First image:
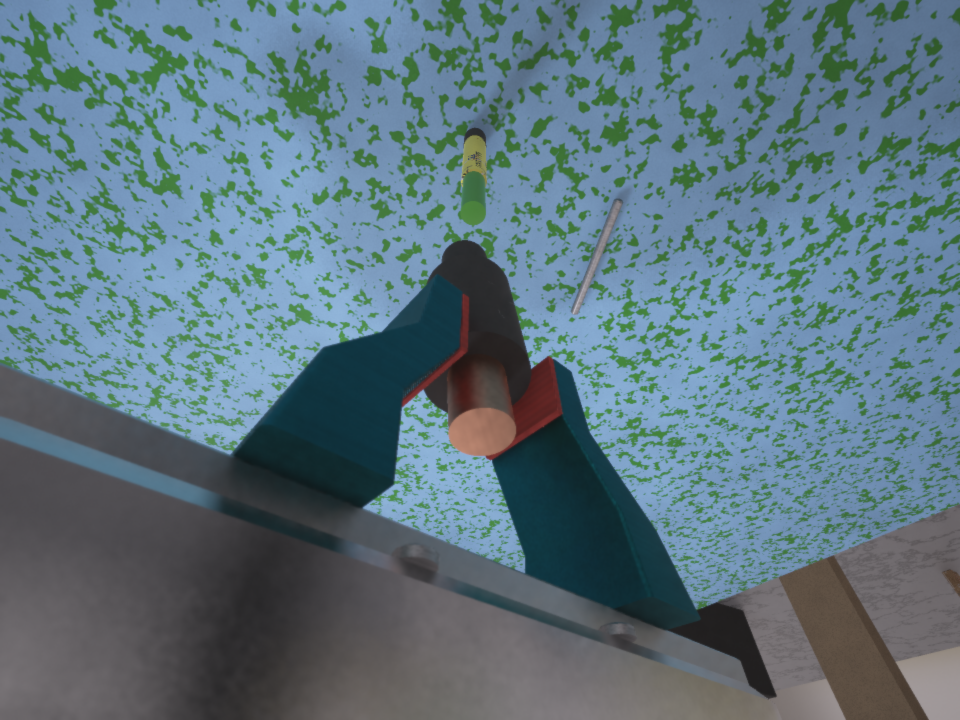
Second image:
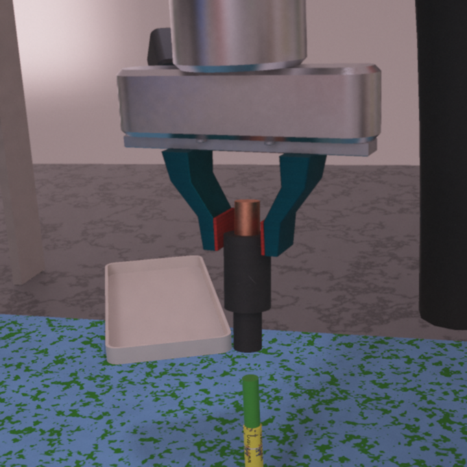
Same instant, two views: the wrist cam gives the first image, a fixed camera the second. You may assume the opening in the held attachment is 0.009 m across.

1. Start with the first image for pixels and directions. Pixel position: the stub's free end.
(473, 213)
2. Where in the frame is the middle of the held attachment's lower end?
(464, 261)
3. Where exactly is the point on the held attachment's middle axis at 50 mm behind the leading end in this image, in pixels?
(474, 358)
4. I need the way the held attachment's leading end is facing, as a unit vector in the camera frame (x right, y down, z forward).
[-0.07, -0.59, 0.80]
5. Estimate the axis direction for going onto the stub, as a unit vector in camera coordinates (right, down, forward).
[0.00, -0.67, 0.74]
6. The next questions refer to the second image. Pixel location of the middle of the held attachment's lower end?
(247, 348)
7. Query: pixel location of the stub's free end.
(250, 377)
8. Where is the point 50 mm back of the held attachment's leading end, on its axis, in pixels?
(247, 247)
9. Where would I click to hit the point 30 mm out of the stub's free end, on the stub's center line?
(247, 322)
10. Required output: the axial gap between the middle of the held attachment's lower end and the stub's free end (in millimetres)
19.3 mm
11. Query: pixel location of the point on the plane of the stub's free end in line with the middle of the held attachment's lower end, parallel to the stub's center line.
(249, 384)
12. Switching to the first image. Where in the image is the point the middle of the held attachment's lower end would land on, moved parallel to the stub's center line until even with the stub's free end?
(465, 232)
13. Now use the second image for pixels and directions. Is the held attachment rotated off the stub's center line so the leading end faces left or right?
left
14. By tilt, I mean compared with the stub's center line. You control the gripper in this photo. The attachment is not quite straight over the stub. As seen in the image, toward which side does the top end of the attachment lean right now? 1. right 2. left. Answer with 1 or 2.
1
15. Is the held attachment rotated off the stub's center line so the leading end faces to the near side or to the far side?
near side
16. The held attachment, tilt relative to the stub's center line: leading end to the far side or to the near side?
near side
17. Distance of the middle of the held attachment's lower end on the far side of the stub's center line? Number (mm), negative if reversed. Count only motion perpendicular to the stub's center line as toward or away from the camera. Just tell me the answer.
-7.0
